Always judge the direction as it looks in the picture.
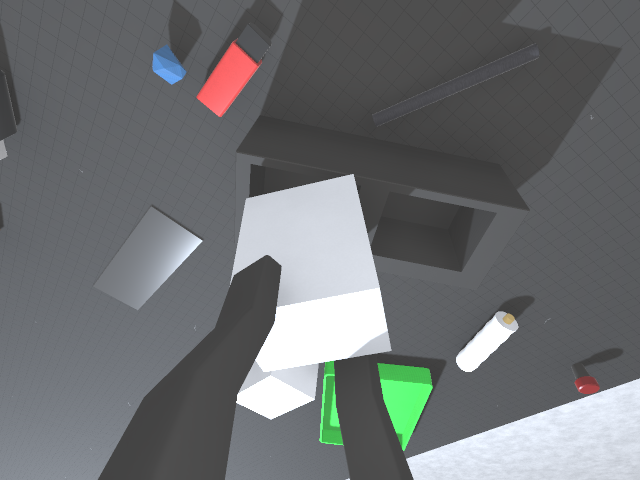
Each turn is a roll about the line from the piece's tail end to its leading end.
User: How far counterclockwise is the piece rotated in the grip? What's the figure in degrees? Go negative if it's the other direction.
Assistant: -25
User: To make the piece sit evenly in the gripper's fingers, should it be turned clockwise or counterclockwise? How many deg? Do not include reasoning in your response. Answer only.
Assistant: counterclockwise, 25 degrees
